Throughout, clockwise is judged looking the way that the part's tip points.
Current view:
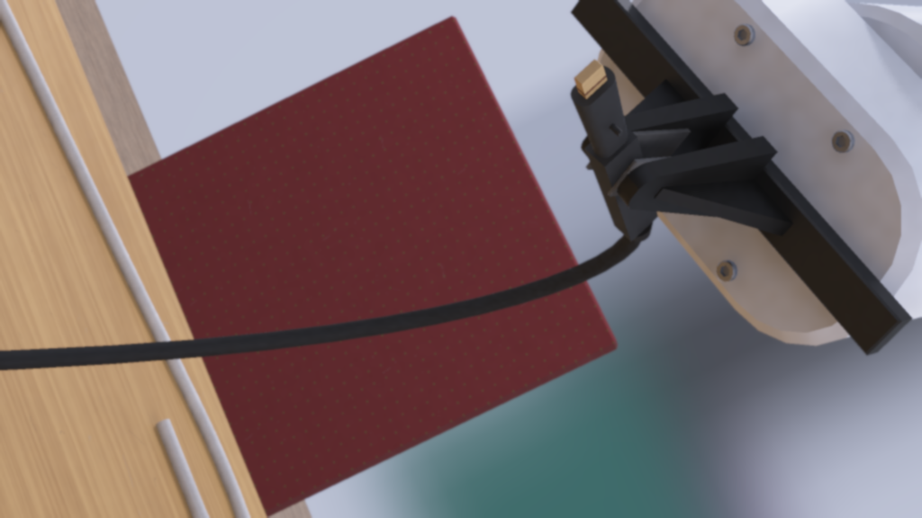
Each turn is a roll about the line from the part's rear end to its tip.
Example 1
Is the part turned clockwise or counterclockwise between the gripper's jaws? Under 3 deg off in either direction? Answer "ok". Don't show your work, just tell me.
Clockwise
